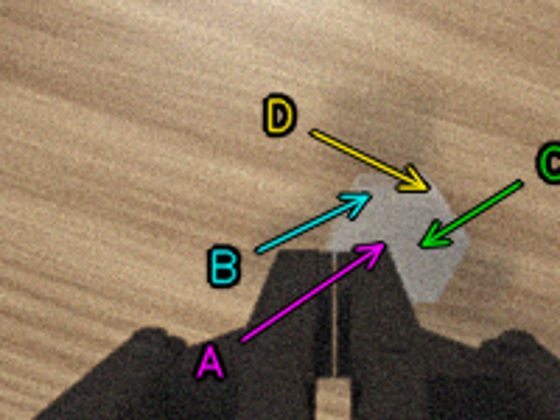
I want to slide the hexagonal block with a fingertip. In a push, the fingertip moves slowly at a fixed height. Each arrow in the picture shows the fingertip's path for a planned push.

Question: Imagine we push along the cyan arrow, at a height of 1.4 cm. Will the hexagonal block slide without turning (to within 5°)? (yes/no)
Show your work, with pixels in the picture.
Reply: The push goes from [258, 250] to [366, 196].
In the picture, it goes mostly right.
The center of mass is at [396, 237]. Projected to the push's height, it's at [397, 242].
The push's line passes above the center of mass.
Pushing right, above the center of mass, turns it clockwise.
Answer: no
